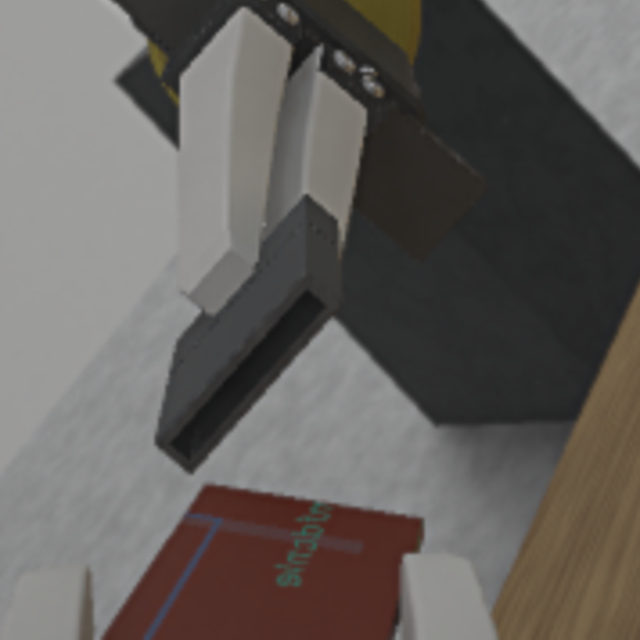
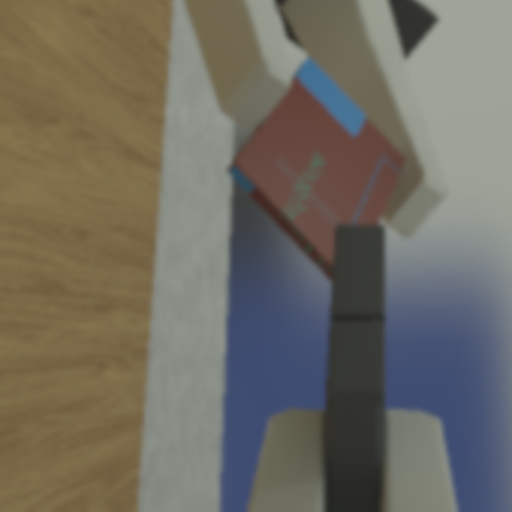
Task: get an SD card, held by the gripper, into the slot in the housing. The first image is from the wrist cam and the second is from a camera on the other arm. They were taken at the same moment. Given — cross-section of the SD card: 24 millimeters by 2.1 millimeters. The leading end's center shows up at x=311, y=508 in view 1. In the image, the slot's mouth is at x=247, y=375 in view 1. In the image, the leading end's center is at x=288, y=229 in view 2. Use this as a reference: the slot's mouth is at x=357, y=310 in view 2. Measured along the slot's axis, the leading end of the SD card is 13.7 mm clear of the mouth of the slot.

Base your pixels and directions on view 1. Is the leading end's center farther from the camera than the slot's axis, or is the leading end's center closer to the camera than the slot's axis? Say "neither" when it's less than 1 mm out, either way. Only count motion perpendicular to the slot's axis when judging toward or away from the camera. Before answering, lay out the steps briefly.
View 1: leading end at x=311, y=508, slot at x=247, y=375
View 2: leading end at x=288, y=229, slot at x=357, y=310
Let g be the gap along the axis, d the offset away from view 1's camera, and s the offset to the right in view 1
s ≈ 7.8 mm
In view 1 it looks 11.9 mm out along the axis: 0.5 g + 0.87 d - 0.04 s = 11.9
In view 2 it looks 9.9 mm out along the axis: 0.73 g - 0.54 d + 0.42 s = 9.9
Solving: g = 13.7 mm, d = 6.2 mm
So: farther

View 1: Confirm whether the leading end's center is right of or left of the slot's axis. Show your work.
Leading end at x=311, y=508, slot at x=247, y=375
Gap along the axis ≈ 13.7 mm
Pushed straight in, it lands at x=311, y=431
Its miss has a component of 66.4 px right
Scale that way ≈ 8.47 px/mm
Offset = 66.4 / 8.47 = 7.8 mm
So: right

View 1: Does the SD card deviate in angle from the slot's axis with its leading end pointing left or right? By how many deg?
right, 15°

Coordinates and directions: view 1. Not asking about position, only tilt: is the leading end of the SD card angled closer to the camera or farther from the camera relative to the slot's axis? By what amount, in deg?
farther, 6°

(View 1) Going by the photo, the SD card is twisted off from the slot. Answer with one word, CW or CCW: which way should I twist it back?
CCW

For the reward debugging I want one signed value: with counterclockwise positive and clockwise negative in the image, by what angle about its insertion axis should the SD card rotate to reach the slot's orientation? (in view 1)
48°

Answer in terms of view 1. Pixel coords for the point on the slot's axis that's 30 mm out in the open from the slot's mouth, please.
x=230, y=555

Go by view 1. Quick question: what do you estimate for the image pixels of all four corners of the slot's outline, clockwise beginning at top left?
x=306, y=288, x=327, y=306, x=189, y=461, x=168, y=443

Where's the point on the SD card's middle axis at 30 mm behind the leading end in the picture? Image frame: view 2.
x=350, y=116

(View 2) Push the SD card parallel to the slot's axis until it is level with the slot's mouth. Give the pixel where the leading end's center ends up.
x=279, y=309

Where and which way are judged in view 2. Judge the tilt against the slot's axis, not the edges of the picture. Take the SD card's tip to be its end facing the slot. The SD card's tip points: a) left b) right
a

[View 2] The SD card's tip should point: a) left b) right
b
